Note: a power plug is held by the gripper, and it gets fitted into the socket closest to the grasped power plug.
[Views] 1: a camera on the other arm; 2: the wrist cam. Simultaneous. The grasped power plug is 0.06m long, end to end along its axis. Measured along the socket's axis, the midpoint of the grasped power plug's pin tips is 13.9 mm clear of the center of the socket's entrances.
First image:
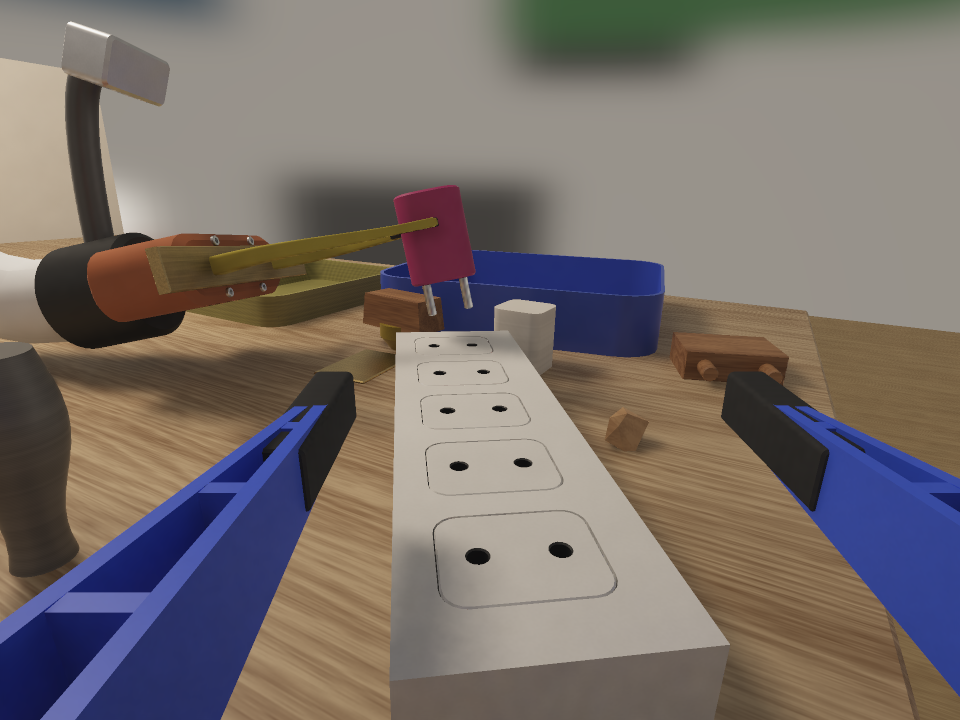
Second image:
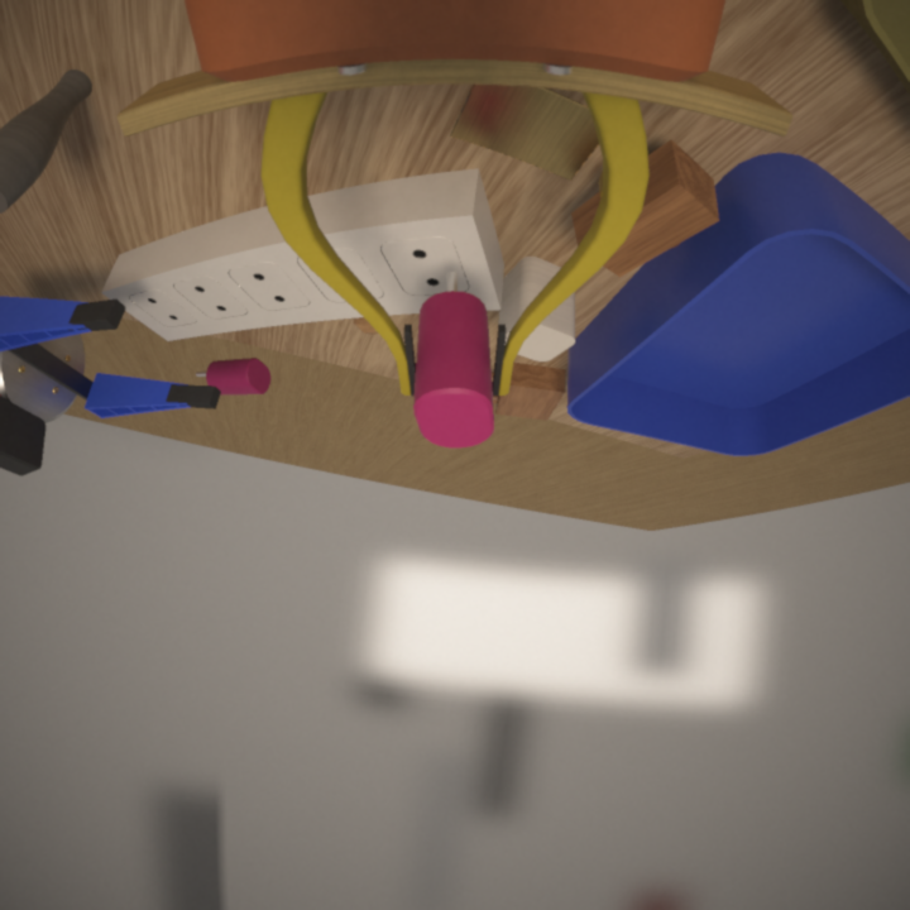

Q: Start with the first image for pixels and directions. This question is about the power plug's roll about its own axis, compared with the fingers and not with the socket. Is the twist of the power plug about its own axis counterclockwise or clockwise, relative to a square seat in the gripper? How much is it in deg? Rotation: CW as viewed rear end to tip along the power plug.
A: Counterclockwise, 7°

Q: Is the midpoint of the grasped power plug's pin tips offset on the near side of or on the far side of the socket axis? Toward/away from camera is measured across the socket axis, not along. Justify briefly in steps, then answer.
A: The first image: tip at x=450, y=311, socket at x=453, y=345
The second image: tip at x=455, y=293, socket at x=426, y=268
Let g be the gap along the axis, d the offset away from the first image's camera, and s the offset to the right in the first image
s ≈ -1.3 mm
In the first image it looks 17.3 mm out along the axis: 0.96 g + 0.29 d = 17.3
In the second image it looks 12.6 mm across the axis (right is positive): 0.95 d + 0.3 s = 12.6
Solving: g = 13.9 mm, d = 13.7 mm
Answer: Far side

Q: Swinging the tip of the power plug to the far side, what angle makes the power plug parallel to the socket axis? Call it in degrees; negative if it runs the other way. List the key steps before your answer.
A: If it were straight, the power plug would be seen about 76° from end-on
It's seen about 85° from end-on
Its rear end leans 85 - 76 = 9° to the far side, so its tip points to the near side
Answer: +9

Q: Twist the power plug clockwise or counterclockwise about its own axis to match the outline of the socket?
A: Counterclockwise
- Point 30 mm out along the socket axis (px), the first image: x=453, y=285
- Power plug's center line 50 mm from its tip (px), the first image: x=430, y=213
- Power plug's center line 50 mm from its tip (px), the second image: x=455, y=396
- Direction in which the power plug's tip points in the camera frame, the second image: [0.00, -0.87, 0.49]
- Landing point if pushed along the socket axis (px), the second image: x=458, y=266
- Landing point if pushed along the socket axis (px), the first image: x=450, y=337

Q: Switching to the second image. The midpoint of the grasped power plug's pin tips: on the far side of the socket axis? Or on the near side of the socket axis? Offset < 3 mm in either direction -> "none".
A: Near side
